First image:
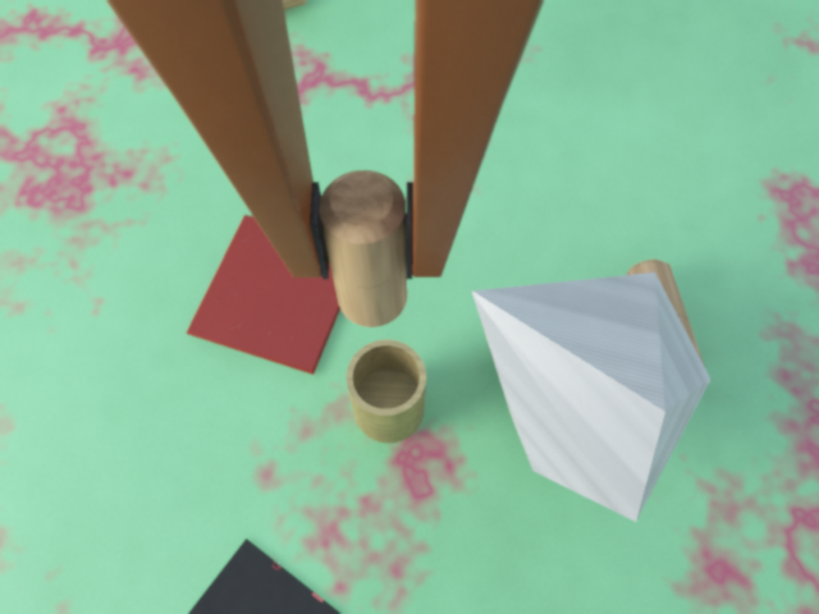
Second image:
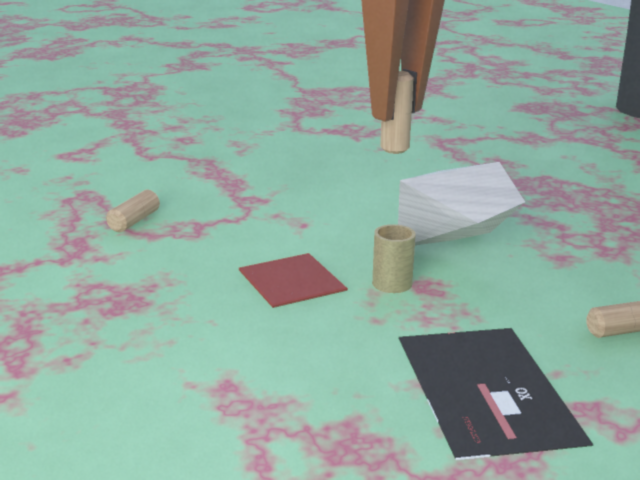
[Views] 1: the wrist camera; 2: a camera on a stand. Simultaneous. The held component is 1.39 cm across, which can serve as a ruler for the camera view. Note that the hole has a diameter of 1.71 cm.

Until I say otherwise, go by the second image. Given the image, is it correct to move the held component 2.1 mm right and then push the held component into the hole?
Yes. It's already straight, so go ahead.
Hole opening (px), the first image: (386, 376)
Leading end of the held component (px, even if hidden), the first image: (373, 299)
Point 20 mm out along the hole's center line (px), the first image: (383, 348)
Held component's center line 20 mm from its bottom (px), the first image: (367, 251)
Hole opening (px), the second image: (394, 232)
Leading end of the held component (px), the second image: (394, 150)
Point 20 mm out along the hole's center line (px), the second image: (397, 195)
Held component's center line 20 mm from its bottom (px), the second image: (396, 109)
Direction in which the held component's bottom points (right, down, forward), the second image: [0.00, 0.91, 0.42]
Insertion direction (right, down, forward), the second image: [-0.01, 0.90, 0.43]
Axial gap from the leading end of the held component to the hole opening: 42.9 mm
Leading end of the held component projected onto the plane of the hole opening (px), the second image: (390, 232)
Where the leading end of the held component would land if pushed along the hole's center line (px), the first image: (380, 370)
